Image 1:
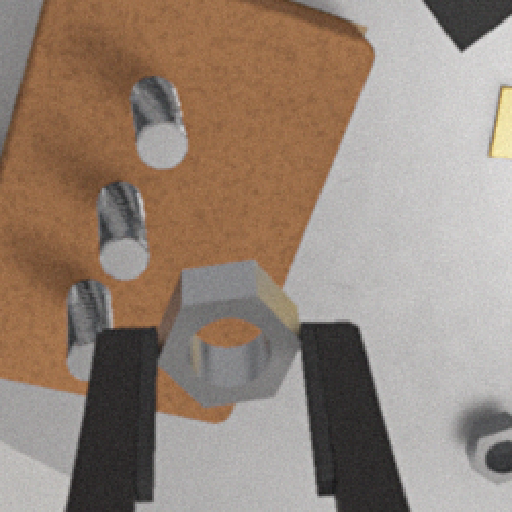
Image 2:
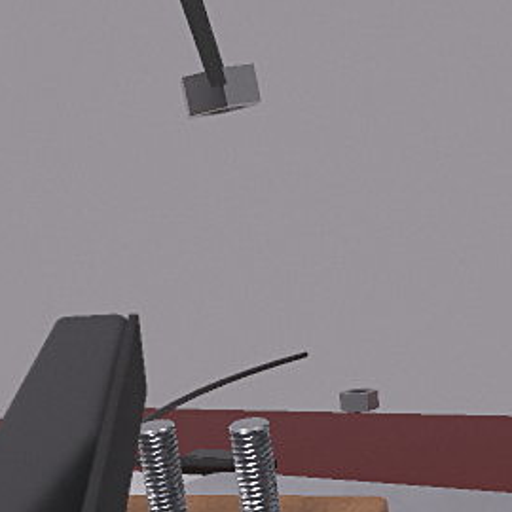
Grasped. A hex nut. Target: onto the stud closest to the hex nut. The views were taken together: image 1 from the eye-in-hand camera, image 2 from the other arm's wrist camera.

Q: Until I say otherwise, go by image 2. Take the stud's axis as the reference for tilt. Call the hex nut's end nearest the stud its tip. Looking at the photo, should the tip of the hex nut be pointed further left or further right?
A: It should be pointed further left.
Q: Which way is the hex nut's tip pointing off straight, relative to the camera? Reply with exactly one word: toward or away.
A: toward
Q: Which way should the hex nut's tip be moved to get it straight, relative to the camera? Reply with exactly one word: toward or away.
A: away
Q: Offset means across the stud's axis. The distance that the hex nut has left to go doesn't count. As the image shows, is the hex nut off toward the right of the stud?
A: Yes
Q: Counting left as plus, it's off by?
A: -6 mm
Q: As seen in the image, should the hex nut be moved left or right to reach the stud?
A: Left
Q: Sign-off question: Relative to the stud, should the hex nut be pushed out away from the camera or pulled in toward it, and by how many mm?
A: Out away from the camera, 5 mm
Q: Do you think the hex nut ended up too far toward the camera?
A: Yes
